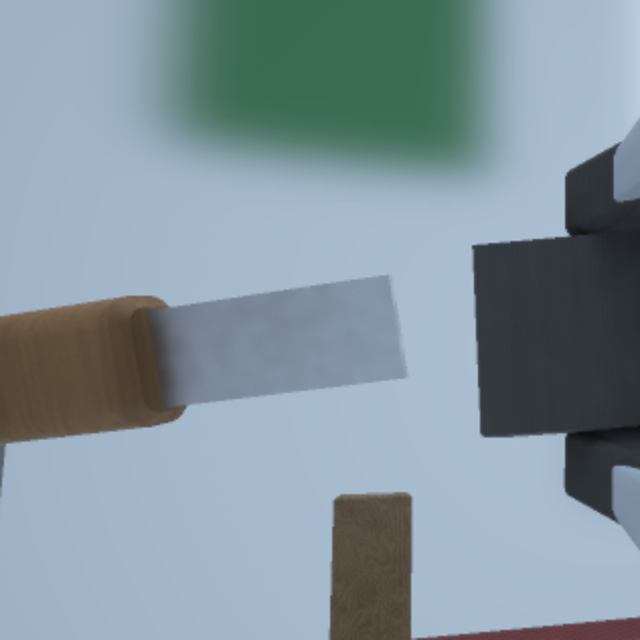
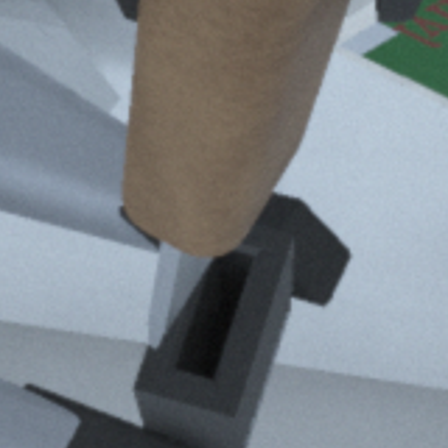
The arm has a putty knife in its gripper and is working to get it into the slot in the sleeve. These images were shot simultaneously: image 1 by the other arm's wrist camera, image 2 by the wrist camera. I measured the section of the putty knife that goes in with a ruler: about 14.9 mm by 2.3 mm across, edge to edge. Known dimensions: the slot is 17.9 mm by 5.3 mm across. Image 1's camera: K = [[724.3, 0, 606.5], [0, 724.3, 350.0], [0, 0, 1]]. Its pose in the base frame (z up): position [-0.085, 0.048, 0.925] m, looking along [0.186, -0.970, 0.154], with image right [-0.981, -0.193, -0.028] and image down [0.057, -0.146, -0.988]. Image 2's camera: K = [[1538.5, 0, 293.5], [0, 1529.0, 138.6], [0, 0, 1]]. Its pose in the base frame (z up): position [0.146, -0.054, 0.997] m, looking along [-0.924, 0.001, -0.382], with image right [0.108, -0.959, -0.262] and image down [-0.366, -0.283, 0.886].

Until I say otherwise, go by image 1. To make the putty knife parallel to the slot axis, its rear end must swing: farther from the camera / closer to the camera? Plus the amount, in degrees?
Closer, 7 deg
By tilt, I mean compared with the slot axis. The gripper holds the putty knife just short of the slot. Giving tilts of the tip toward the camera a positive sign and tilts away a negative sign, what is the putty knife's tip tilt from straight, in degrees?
+7°
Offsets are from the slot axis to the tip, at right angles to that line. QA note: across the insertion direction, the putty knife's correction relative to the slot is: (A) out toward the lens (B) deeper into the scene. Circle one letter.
B
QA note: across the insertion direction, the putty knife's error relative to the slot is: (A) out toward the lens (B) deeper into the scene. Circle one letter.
A
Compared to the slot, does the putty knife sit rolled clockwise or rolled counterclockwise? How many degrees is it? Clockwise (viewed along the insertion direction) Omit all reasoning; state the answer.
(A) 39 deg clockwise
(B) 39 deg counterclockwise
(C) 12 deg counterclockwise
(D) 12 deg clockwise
D
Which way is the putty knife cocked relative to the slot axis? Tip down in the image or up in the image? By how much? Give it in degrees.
Up, 3 deg
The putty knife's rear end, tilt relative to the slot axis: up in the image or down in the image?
Down
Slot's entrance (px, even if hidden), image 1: [488, 345]
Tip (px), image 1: [398, 326]
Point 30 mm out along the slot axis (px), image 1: [289, 361]
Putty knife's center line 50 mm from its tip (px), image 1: [104, 366]
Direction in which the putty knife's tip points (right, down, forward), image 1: [0.97, -0.12, -0.19]
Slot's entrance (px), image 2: [215, 309]
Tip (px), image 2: [183, 296]
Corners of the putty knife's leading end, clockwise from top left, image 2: [209, 245], [217, 250], [156, 348], [148, 344]
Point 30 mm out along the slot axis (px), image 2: [206, 222]
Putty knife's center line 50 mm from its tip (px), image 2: [222, 123]
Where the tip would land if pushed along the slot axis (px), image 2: [188, 328]
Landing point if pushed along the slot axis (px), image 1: [483, 319]
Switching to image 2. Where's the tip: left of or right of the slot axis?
Left
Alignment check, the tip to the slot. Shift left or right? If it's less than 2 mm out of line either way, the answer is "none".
Right
